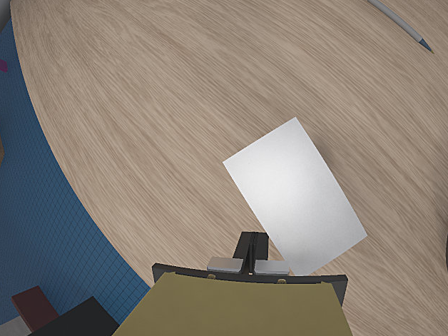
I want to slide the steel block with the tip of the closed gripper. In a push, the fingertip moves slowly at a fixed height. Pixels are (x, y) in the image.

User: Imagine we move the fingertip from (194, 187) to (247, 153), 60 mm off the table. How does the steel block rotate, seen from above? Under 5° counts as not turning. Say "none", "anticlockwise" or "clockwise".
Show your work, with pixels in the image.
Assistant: In the image, it goes mostly right.
The center of mass is at (292, 196).
The push's line passes above the center of mass.
Pushing right, above the center of mass, turns it clockwise.
Answer: clockwise
